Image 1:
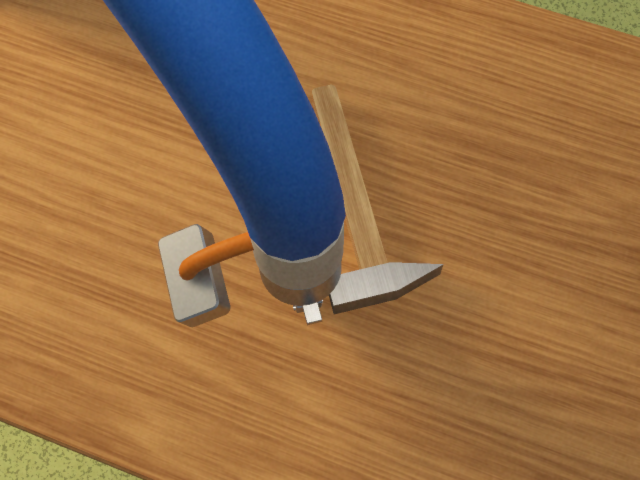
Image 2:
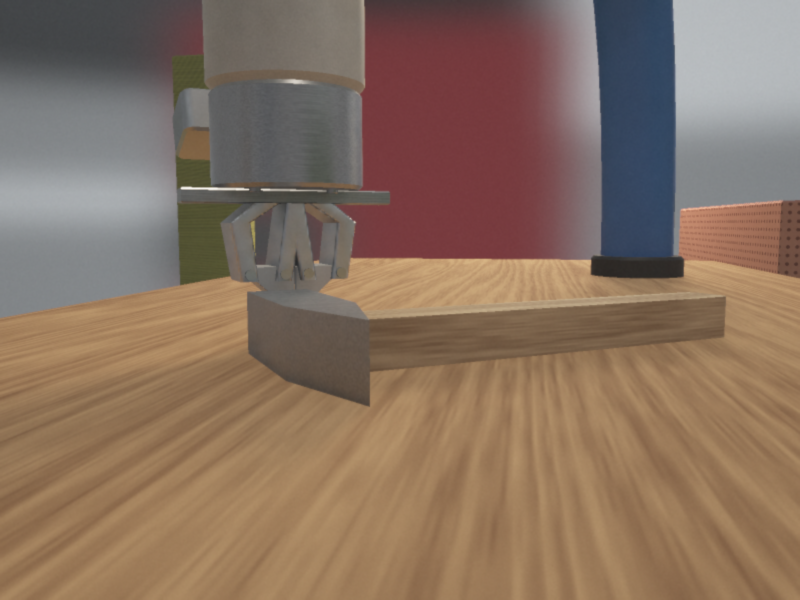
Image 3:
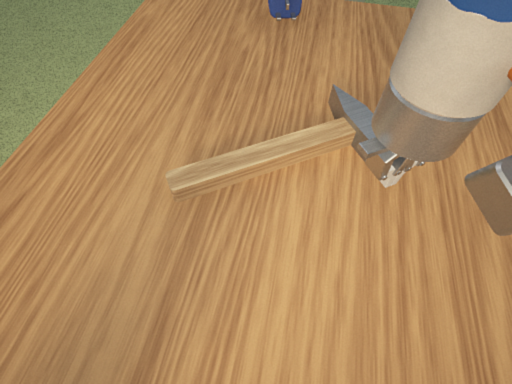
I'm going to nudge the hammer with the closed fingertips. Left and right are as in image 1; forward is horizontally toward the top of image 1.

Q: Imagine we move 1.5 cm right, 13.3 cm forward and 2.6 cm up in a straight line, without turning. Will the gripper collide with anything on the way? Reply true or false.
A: false
